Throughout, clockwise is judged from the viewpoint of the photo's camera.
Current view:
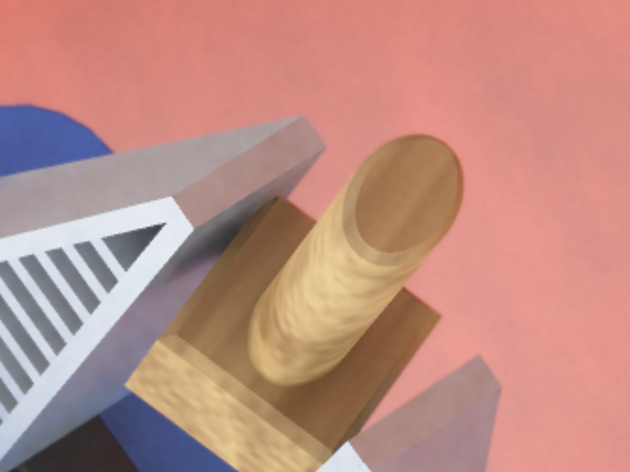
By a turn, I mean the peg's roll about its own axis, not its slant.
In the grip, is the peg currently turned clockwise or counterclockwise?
Counterclockwise
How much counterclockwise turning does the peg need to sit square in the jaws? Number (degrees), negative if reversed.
-18
